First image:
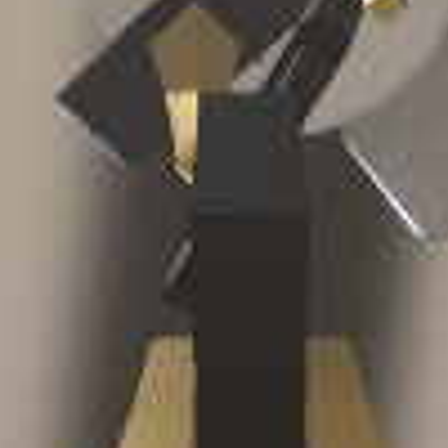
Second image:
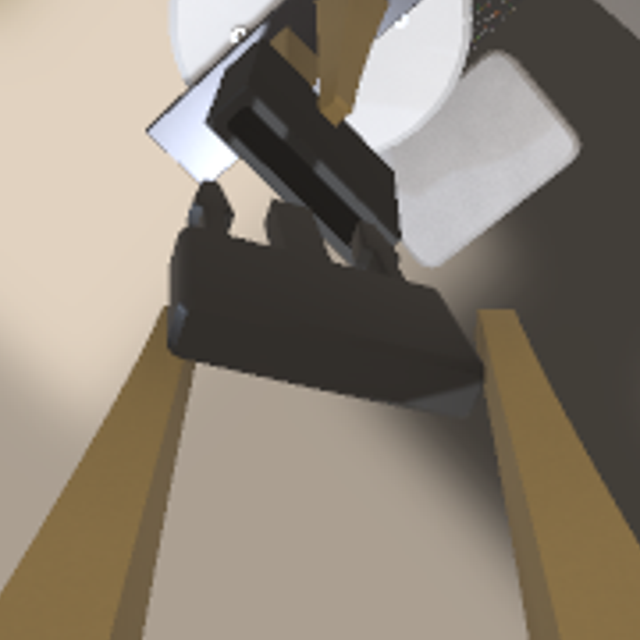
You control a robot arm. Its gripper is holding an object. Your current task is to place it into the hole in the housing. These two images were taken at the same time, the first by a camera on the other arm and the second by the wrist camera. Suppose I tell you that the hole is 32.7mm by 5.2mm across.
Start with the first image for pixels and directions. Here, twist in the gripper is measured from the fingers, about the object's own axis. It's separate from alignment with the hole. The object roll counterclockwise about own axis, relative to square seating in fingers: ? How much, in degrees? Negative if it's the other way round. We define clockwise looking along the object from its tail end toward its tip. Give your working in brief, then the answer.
Across its tip, its midline runs from (209, 211) to (241, 229)
Square in the fingers, that would run from (212, 207) to (238, 233)
So it's rolled about 18° clockwise
Answer: -18

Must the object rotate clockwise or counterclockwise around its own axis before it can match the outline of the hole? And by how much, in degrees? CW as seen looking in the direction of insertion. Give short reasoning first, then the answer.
Across its tip, its midline runs from (209, 211) to (241, 229)
Matched to the hole, that would run from (207, 219) to (244, 222)
So it's rolled about 29° counterclockwise
Answer: clockwise, 29°

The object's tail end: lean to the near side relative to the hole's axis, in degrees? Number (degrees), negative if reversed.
1

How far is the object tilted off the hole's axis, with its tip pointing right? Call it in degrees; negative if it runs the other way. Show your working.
Tip at (225, 220)
50 mm back along its center line: (294, 75)
If it were straight, that would be at (230, 79)
The difference has a component of 63.7 px right
At about 6.49 px/mm, that's 63.7 / 6.49 = 9.8 mm
Its tail end leans asin(9.8 / 50) = 11° that way, so its tip points left
Answer: -11

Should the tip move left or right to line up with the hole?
right

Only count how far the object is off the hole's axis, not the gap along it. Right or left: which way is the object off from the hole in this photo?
It's off to the left.
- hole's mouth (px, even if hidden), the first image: (249, 250)
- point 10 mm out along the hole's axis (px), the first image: (248, 211)
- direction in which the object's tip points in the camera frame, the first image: [-0.18, 0.45, -0.88]
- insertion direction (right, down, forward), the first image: [0.02, 0.44, -0.90]
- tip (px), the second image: (286, 214)
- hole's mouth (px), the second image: (305, 183)
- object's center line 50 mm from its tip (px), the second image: (334, 364)
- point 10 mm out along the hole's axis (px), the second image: (302, 210)
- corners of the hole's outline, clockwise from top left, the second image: (223, 124), (246, 103), (383, 240), (360, 258)
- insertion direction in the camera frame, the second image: [-0.01, -0.43, 0.90]
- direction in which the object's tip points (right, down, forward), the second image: [-0.17, -0.32, 0.93]
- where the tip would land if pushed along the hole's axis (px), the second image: (290, 190)
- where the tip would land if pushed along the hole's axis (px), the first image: (224, 256)
